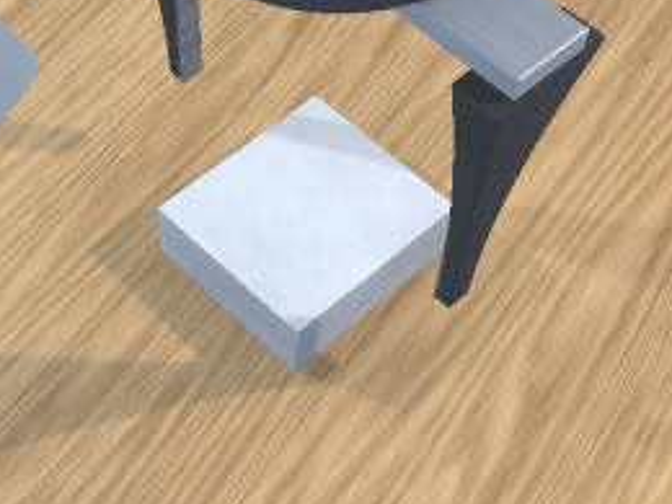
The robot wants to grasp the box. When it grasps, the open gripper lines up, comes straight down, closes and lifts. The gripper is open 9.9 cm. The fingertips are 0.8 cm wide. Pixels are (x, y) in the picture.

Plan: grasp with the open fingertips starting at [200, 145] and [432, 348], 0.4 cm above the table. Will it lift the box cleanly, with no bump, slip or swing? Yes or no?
Yes
